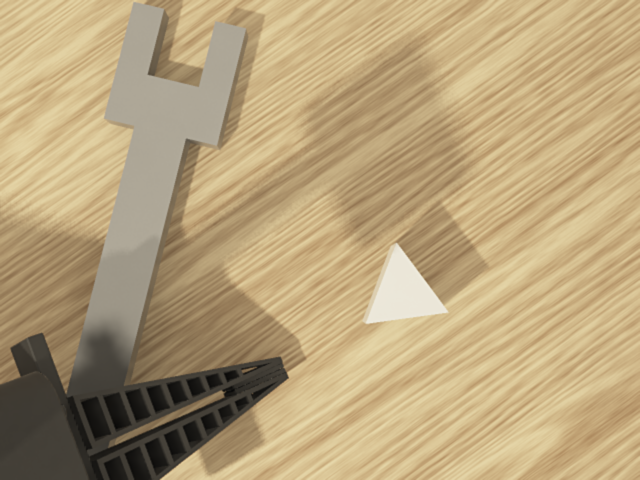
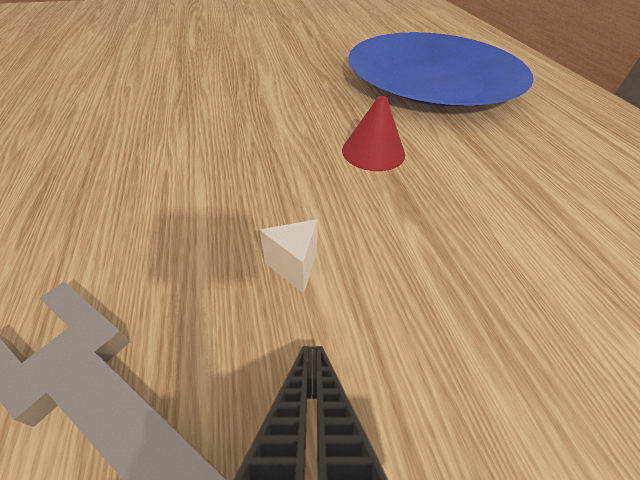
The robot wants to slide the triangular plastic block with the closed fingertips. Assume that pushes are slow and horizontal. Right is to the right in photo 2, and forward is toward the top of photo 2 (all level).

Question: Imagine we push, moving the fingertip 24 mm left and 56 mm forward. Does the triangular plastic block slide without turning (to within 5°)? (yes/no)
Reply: no

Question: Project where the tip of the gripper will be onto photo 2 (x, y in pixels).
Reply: [272, 259]

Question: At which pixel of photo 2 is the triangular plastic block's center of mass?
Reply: [294, 253]

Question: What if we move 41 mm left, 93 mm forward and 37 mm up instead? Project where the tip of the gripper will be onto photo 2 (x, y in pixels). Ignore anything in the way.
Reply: [243, 168]

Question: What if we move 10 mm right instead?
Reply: [334, 355]
